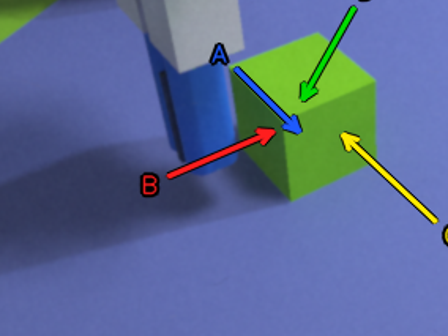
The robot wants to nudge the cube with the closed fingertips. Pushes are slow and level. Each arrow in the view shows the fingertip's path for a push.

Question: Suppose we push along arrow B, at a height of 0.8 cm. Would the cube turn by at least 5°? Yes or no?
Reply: Yes
